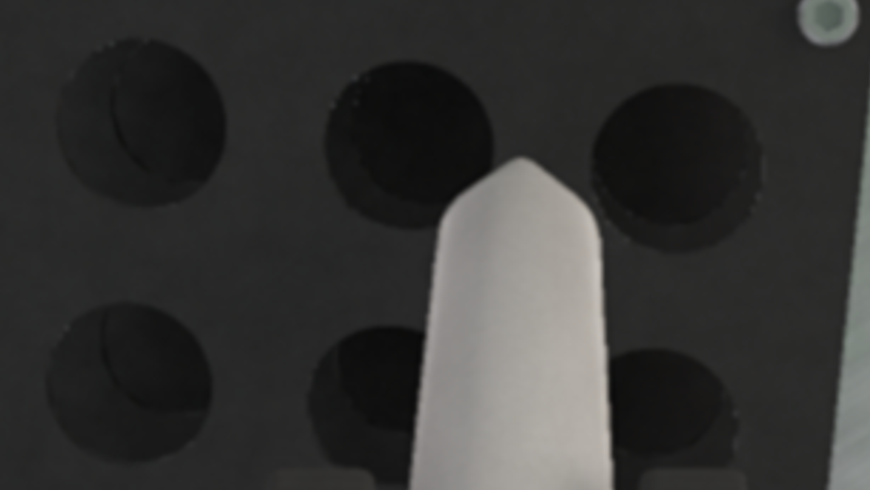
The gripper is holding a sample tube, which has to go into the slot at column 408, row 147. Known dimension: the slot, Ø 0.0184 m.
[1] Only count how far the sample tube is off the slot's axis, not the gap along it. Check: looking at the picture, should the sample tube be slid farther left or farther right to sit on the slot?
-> Farther left
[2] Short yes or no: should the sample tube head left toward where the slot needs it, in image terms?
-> Yes
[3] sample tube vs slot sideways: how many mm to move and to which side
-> 12 mm, left
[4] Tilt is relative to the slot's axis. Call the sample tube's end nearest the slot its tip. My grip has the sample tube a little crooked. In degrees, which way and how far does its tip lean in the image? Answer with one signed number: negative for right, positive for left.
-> 2°
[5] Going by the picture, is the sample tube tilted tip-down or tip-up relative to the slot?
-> tip-up
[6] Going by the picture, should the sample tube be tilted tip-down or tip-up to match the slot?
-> tip-down
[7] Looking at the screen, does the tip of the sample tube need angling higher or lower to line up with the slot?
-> Lower
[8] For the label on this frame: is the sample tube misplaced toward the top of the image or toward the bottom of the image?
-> Bottom
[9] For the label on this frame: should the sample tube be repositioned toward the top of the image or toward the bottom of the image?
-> Top
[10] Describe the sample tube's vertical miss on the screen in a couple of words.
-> Too far down
